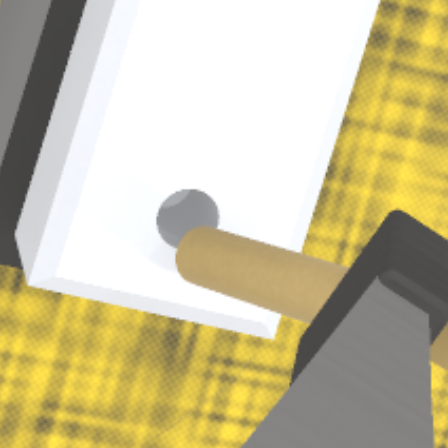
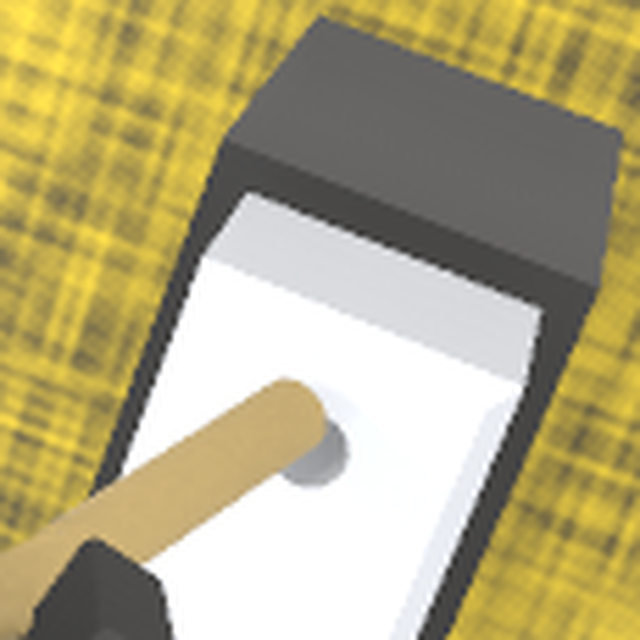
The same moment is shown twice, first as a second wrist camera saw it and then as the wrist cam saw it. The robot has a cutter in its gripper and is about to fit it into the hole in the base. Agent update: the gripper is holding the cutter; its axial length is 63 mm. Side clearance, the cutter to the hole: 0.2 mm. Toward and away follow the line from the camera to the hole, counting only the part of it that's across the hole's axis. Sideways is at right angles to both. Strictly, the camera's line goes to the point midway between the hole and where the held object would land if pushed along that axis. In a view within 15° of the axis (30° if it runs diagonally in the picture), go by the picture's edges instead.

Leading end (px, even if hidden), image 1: [198, 254]
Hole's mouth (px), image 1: [188, 219]
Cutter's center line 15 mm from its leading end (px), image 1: [286, 282]
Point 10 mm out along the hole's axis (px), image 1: [205, 248]
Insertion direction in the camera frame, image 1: [-0.29, -0.12, 0.95]
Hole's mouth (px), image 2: [308, 449]
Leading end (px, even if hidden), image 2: [296, 412]
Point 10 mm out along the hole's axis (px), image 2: [284, 503]
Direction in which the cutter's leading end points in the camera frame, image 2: [0.62, -0.24, 0.75]
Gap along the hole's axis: 1.0 mm
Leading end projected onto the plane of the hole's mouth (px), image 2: [299, 407]
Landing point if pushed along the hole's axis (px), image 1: [196, 251]
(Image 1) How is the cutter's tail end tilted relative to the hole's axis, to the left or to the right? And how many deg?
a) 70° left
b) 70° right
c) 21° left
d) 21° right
d
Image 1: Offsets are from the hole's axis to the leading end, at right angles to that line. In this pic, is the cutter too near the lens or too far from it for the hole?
Too far
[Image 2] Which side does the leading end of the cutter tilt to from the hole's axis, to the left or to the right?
Right
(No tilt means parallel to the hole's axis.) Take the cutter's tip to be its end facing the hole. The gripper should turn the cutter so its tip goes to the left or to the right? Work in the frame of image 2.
So the tip goes to the left.
